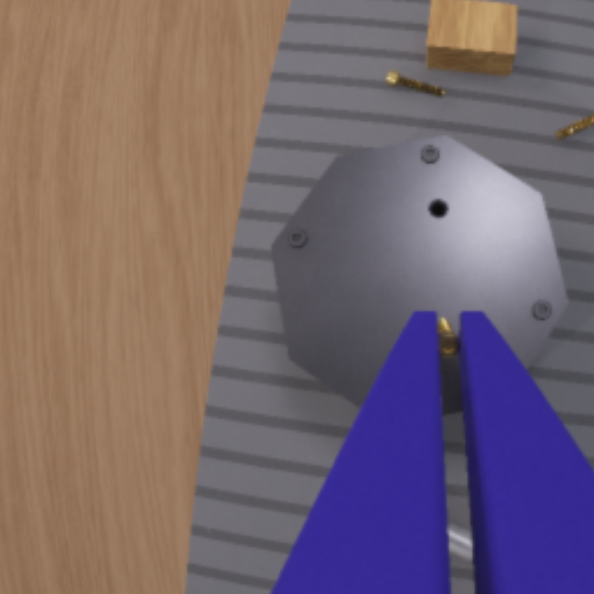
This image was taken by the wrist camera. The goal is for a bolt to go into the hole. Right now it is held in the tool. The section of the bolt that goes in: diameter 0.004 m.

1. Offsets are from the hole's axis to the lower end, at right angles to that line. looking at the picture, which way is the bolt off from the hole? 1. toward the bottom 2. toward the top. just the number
1
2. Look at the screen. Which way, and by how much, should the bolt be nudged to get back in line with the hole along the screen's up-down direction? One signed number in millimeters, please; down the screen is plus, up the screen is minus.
-36.3 mm
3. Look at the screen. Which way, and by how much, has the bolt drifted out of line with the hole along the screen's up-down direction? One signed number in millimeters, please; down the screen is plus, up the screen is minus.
+36.3 mm
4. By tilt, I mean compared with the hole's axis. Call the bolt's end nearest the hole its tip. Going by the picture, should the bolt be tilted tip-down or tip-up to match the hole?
tip-down
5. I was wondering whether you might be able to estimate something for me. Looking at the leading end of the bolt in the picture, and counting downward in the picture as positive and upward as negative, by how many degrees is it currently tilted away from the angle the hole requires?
-21°
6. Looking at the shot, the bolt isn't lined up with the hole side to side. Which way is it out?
Right
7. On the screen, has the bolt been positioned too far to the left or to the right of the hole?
It has been positioned too far to the right.
